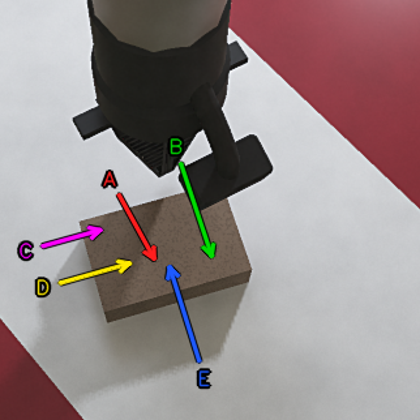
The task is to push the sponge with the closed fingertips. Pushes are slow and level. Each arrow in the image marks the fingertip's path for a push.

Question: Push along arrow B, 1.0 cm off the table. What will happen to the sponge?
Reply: It slides, and turns clockwise by about 35° (seen from above).

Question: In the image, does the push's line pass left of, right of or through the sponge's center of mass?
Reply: Right of it

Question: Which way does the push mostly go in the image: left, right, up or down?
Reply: down
